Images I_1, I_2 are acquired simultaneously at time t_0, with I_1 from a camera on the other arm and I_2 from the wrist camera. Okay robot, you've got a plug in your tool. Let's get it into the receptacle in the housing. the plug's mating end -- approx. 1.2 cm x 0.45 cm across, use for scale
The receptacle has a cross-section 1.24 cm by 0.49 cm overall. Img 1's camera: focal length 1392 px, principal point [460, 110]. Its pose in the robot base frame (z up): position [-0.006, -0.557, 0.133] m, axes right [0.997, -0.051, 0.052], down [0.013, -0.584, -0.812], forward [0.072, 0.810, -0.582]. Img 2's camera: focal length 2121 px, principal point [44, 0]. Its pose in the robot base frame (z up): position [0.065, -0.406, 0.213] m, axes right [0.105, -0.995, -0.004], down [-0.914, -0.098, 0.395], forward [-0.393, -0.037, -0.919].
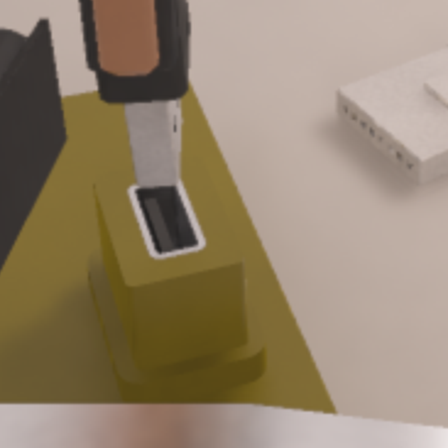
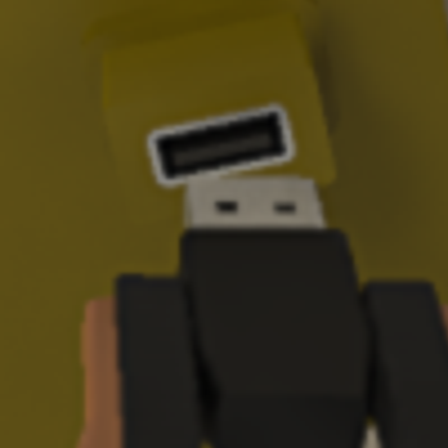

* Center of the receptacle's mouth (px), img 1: [166, 216]
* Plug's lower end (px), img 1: [160, 153]
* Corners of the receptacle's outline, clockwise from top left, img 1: [133, 189], [174, 181], [199, 245], [156, 255]
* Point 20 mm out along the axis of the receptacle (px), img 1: [152, 74]
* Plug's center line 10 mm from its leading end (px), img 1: [149, 79]
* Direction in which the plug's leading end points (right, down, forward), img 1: [-0.01, 0.80, 0.60]
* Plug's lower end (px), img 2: [248, 196]
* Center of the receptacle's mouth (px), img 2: [220, 145]
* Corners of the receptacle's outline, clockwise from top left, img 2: [153, 137], [278, 111], [287, 154], [164, 180]
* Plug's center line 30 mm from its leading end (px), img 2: [283, 387]
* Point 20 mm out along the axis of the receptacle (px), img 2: [237, 248]
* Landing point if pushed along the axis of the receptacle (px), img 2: [239, 144]
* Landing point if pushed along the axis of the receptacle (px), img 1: [166, 226]

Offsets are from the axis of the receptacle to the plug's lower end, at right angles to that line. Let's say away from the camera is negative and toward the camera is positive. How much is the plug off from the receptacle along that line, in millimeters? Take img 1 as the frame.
+1.8 mm

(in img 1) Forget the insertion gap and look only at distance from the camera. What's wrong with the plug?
Too close to the camera.

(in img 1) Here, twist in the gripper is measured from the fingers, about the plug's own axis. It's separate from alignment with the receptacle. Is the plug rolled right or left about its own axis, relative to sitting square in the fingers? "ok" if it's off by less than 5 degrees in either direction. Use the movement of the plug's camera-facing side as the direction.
ok

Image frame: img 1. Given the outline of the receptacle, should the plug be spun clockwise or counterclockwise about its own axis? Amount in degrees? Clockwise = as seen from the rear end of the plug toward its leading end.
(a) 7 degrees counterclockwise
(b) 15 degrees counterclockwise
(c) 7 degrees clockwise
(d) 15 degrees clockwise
b

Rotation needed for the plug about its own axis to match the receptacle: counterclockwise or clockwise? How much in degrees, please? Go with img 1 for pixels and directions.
Counterclockwise, 15 degrees
